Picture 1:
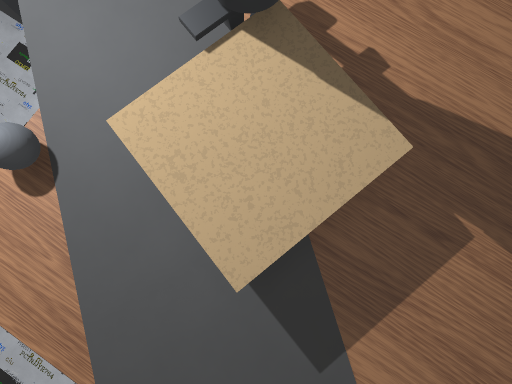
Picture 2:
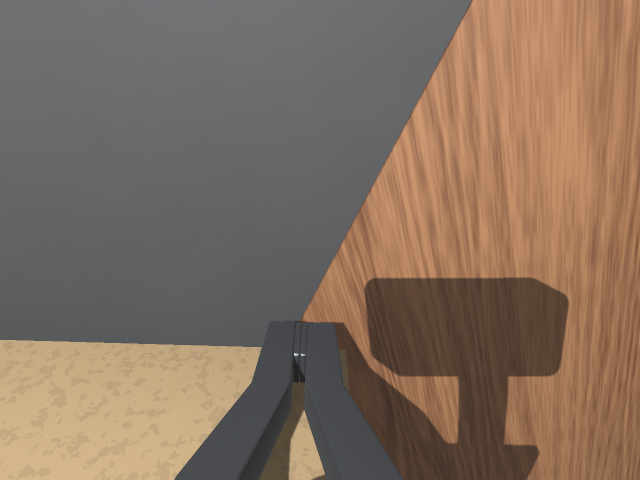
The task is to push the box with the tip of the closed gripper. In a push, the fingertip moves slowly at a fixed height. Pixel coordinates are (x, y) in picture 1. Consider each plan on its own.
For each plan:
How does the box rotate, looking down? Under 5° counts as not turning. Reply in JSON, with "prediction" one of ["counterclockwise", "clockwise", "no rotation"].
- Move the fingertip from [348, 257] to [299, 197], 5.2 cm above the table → {"prediction": "no rotation"}
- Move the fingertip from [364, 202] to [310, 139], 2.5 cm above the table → {"prediction": "counterclockwise"}
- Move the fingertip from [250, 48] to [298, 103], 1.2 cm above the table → {"prediction": "clockwise"}
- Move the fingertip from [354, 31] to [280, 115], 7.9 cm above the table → {"prediction": "no rotation"}
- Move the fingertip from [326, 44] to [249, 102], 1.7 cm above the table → {"prediction": "counterclockwise"}
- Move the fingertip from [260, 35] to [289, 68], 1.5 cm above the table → {"prediction": "clockwise"}
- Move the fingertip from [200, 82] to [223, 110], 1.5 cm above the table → {"prediction": "no rotation"}
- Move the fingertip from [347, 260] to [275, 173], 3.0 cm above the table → {"prediction": "no rotation"}
